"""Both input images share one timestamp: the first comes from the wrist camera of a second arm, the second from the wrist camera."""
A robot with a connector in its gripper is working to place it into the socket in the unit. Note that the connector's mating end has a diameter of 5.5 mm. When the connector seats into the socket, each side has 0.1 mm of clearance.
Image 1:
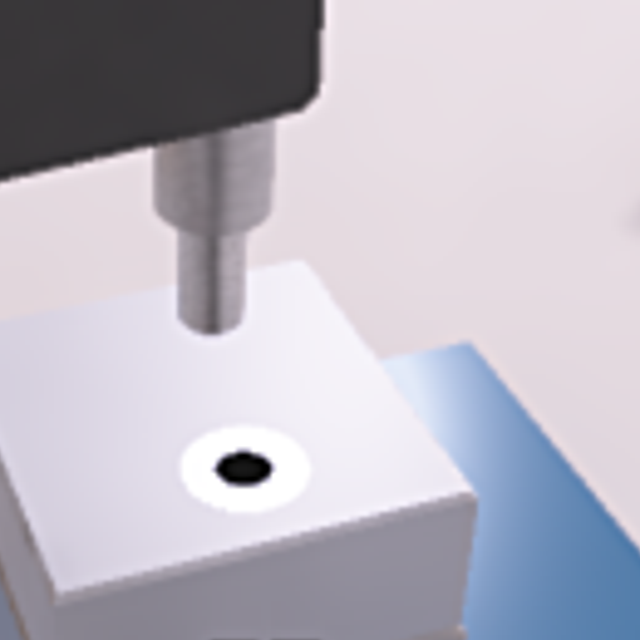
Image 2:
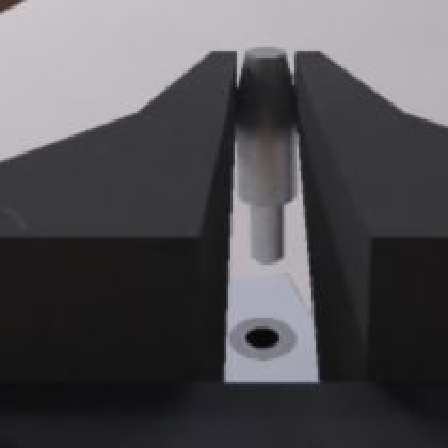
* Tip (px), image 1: (210, 323)
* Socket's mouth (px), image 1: (244, 468)
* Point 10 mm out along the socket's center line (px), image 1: (245, 378)
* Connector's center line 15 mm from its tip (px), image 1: (214, 157)
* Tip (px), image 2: (267, 258)
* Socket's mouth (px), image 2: (262, 338)
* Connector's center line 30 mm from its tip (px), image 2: (265, 75)
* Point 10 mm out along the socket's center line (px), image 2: (262, 283)
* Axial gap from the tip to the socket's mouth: 16 mm
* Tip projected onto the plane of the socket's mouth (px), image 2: (267, 349)
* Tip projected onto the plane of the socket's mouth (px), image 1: (212, 476)

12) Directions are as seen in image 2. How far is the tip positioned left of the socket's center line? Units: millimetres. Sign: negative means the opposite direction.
-1

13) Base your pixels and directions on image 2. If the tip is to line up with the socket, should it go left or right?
Left

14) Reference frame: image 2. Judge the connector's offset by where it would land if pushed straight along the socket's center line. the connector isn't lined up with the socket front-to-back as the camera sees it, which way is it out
forward, toward the camera

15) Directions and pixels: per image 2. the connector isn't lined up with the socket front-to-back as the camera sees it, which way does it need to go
back, away from the camera
